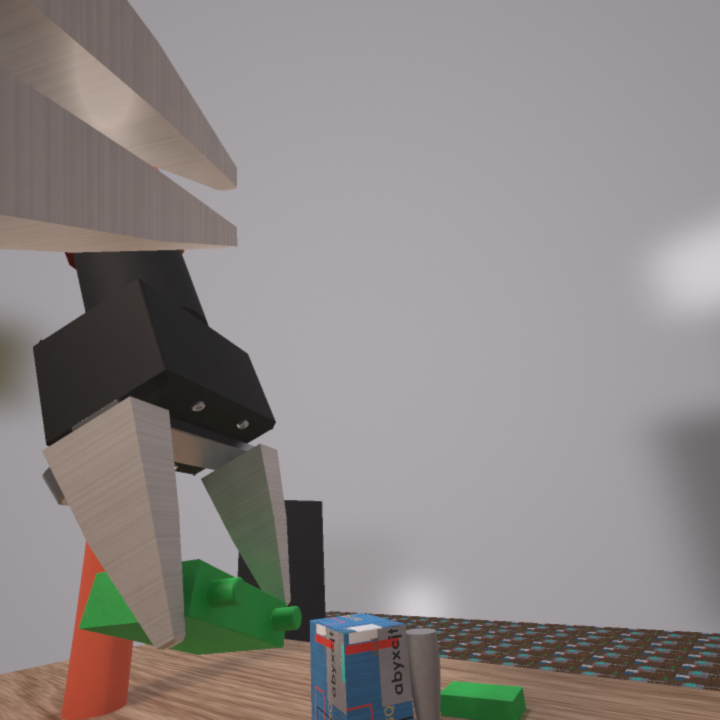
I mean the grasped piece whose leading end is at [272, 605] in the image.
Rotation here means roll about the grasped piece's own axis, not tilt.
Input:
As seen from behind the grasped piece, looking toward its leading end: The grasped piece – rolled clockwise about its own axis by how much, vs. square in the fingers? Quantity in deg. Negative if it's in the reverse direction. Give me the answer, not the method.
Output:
-18
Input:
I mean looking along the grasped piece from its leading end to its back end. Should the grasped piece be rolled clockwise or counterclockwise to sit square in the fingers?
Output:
counterclockwise
